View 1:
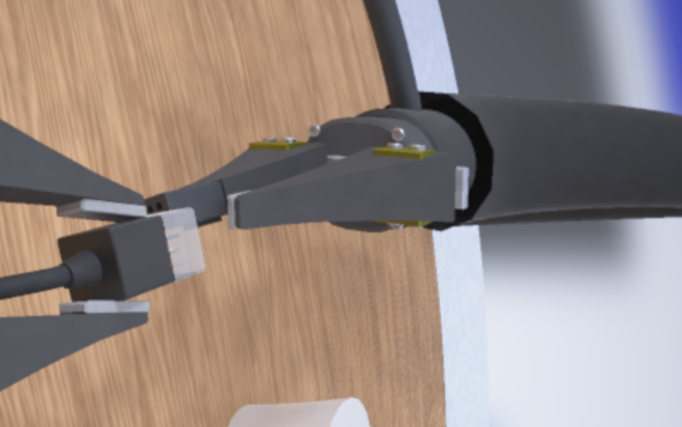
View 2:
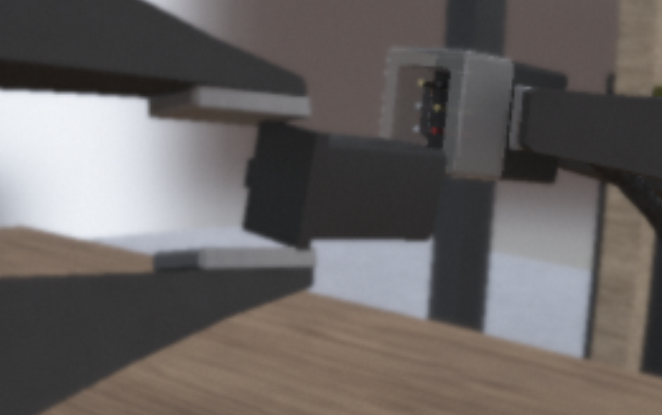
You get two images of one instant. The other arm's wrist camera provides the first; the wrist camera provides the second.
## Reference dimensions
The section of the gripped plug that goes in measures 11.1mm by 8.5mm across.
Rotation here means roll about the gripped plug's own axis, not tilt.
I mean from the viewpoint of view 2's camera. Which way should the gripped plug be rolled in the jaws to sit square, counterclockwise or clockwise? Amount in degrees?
17° counterclockwise
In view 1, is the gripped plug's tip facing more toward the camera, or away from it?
toward
